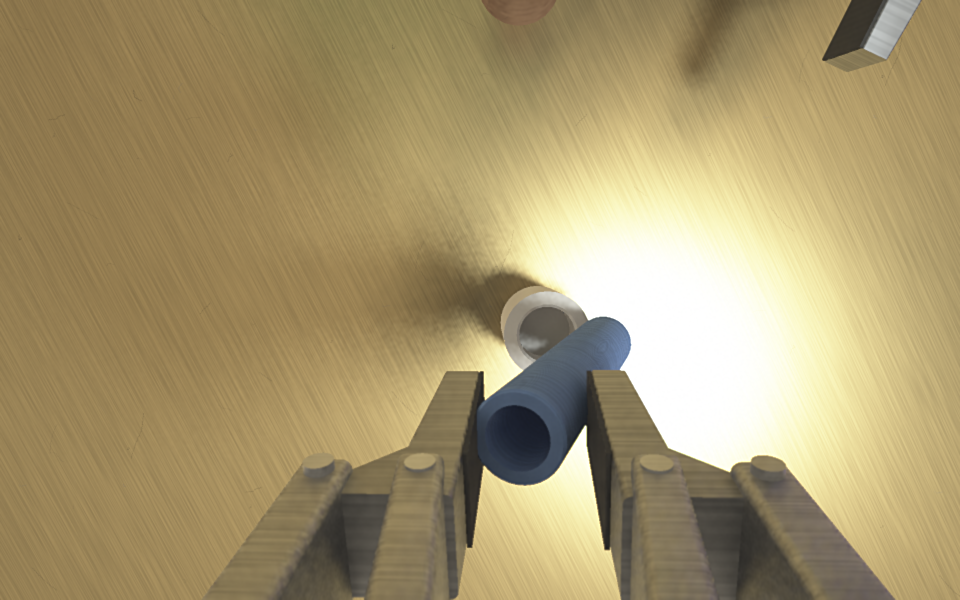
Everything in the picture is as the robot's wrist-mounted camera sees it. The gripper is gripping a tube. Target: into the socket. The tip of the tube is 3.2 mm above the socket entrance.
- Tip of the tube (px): [603, 343]
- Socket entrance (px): [547, 334]
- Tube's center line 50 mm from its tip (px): [572, 377]
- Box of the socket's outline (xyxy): [519, 307, 575, 362]
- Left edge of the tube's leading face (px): [576, 341]
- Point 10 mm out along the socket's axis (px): [550, 338]
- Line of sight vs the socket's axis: 9.2°
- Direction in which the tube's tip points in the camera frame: [0.34, -0.11, 0.93]
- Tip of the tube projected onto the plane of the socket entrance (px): [601, 341]

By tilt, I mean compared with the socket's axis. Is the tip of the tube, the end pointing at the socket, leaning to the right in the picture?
Yes

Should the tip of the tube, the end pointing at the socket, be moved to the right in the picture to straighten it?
No

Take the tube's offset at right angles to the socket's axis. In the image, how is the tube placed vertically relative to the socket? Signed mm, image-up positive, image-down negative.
-2.2 mm

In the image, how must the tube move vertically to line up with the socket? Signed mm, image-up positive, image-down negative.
+2.2 mm

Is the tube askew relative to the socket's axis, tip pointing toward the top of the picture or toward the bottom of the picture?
Up
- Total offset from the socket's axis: 18.3 mm
